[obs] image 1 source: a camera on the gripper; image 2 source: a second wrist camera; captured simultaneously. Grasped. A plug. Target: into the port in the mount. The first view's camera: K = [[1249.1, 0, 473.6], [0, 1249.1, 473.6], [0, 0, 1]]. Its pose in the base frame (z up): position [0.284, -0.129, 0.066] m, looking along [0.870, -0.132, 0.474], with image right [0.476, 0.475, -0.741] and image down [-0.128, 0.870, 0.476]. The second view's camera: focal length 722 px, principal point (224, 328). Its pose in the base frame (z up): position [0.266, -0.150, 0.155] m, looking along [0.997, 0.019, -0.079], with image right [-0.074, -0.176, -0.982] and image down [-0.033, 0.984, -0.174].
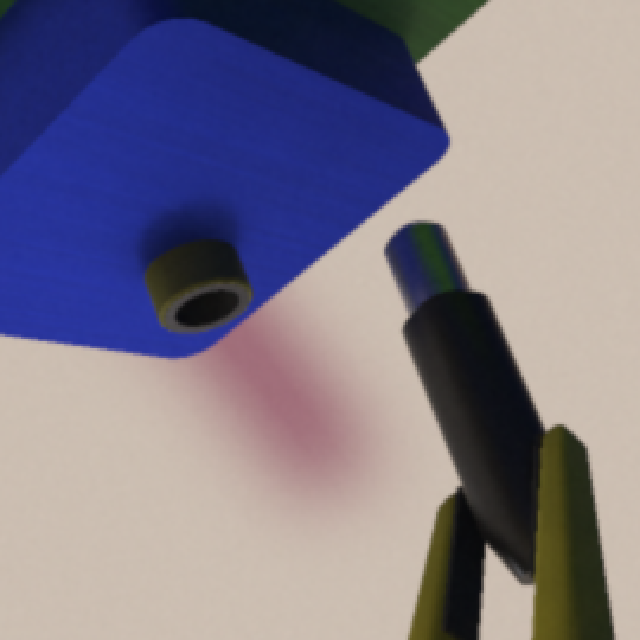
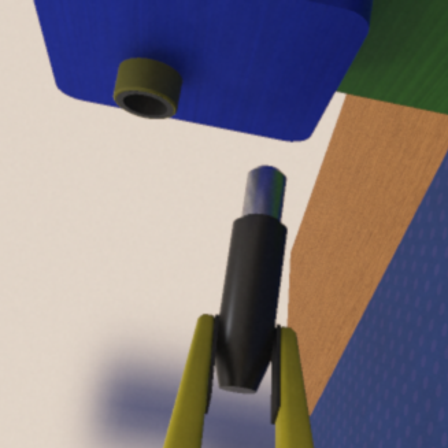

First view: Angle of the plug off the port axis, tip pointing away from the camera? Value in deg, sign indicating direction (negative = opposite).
4
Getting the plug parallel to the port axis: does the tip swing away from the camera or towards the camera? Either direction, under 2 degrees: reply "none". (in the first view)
towards
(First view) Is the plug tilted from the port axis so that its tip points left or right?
right
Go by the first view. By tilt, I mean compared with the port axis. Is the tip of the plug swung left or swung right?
It's swung right.
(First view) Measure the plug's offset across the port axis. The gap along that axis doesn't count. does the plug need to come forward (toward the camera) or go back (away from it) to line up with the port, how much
back, 8 mm
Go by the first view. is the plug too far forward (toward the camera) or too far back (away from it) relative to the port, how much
too far forward, 8 mm
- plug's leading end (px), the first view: (412, 235)
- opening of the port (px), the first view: (207, 308)
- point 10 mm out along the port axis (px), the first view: (230, 367)
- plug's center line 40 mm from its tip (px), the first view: (515, 486)
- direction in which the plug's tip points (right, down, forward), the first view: [-0.35, -0.87, 0.35]
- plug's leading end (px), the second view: (267, 171)
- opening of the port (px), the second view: (145, 105)
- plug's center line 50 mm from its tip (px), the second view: (238, 380)
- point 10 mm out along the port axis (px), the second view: (136, 148)
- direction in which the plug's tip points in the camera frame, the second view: [0.14, -0.96, 0.23]
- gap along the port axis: 5 mm
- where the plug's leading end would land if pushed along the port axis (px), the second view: (271, 150)
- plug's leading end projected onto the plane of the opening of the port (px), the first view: (398, 203)
